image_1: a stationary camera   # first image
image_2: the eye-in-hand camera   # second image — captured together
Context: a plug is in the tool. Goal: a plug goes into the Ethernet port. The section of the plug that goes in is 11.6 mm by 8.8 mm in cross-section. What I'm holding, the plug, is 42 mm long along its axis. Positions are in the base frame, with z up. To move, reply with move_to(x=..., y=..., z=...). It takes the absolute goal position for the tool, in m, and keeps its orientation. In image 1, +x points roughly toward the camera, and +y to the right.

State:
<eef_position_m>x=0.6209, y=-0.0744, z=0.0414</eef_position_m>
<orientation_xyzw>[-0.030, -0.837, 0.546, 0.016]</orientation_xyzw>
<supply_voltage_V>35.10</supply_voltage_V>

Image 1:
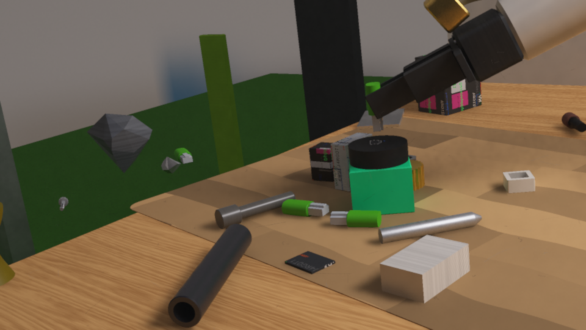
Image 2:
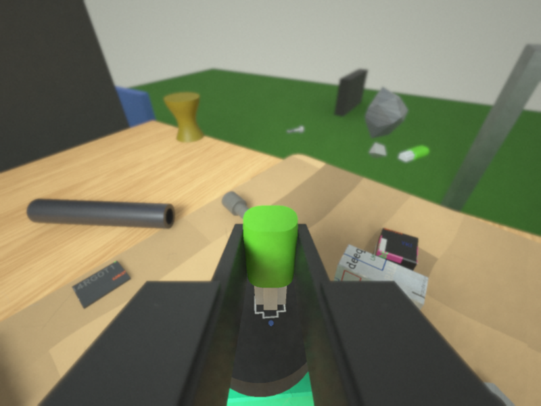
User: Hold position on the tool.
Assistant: move_to(x=0.6209, y=-0.0744, z=0.0414)

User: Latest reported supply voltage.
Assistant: 35.10 V
